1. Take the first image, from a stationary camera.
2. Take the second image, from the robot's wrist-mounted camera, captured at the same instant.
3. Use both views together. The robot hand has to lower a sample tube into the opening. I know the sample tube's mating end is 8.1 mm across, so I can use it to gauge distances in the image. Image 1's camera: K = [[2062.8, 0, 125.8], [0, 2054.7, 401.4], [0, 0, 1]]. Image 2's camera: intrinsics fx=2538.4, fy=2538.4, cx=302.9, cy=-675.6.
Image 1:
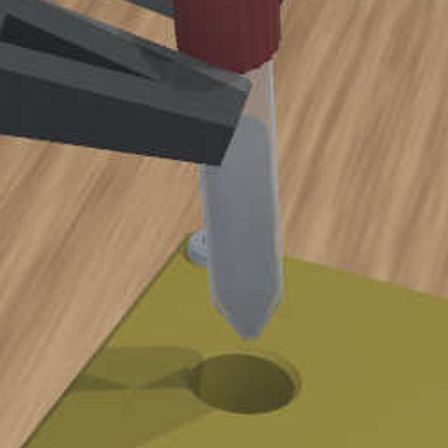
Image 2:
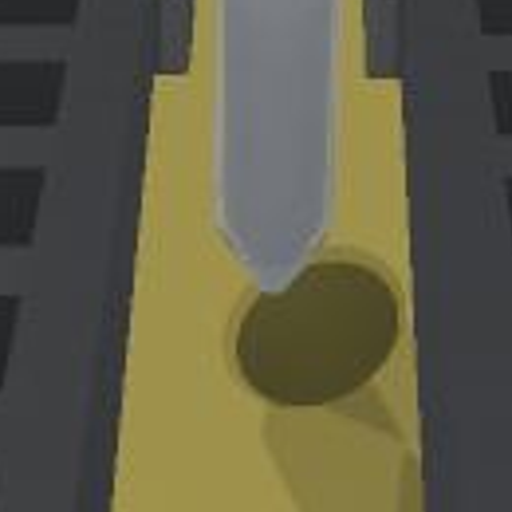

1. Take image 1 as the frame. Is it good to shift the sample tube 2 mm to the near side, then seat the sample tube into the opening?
No. Tilt the sample tube's rear end 7.0 degrees right and 16.4 degrees to the far side, pivoting on its tip. Then make that move, and guide it straight in.
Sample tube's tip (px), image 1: [249, 335]
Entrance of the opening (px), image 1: [242, 378]
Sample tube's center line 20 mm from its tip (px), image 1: [241, 213]
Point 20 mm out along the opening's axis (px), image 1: [259, 229]
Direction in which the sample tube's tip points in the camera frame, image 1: [0.09, 0.62, 0.78]
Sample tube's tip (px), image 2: [273, 281]
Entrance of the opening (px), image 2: [314, 324]
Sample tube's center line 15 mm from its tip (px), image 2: [276, 142]
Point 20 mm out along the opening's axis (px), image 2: [232, 131]
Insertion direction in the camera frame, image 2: [0.28, 0.84, 0.47]
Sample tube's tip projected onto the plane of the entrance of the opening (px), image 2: [292, 328]
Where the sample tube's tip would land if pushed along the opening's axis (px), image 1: [245, 371]

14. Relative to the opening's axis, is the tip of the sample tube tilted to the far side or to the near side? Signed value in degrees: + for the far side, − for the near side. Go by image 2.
9.9

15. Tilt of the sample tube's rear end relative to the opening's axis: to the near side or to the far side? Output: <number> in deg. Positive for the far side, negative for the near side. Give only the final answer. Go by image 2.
-9.9
